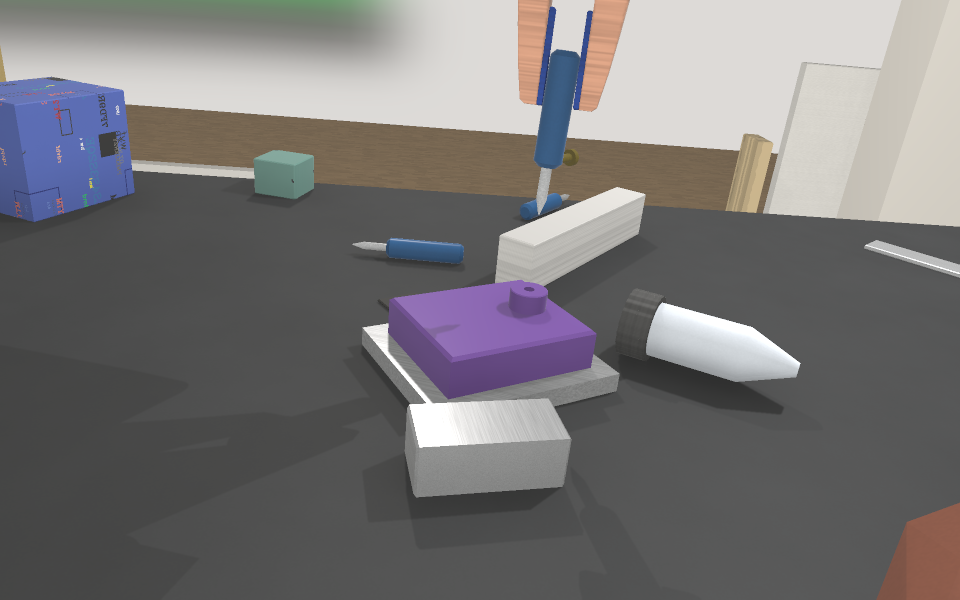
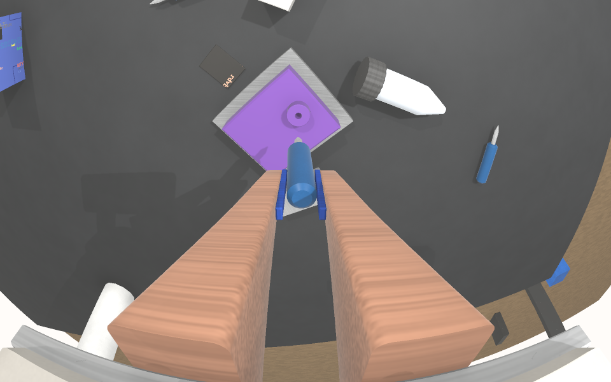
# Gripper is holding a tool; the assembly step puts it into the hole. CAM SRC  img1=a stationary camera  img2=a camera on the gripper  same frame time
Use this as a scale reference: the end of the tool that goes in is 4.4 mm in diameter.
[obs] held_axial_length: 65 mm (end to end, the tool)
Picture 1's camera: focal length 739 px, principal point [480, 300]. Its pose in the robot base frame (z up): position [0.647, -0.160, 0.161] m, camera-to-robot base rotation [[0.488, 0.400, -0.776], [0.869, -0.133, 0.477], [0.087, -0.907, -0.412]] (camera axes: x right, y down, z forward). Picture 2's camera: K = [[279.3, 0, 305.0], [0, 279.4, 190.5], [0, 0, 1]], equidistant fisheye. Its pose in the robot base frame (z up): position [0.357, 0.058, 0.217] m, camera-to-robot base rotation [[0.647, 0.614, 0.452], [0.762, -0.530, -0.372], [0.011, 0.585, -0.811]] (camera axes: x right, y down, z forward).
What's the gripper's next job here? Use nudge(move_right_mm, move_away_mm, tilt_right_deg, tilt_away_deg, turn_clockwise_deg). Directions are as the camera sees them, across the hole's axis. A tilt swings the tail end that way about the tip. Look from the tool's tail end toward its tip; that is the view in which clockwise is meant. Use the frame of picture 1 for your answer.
nudge(-0.1, 0.6, -2, -4, 0)
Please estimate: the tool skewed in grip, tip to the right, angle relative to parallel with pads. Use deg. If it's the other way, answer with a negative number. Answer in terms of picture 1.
-2
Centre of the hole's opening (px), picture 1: [529, 289]
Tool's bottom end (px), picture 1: [538, 214]
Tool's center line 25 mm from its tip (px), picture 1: [549, 154]
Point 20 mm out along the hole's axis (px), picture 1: [534, 245]
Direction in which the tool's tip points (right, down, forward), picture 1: [-0.14, 0.93, 0.35]
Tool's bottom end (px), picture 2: [297, 137]
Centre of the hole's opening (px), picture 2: [298, 115]
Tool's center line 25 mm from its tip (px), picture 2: [299, 155]
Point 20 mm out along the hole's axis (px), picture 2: [298, 126]
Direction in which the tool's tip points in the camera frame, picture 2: [-0.05, -0.53, 0.85]
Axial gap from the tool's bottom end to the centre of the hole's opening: 34.2 mm
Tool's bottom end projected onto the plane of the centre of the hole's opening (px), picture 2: [298, 116]
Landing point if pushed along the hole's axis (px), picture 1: [529, 289]
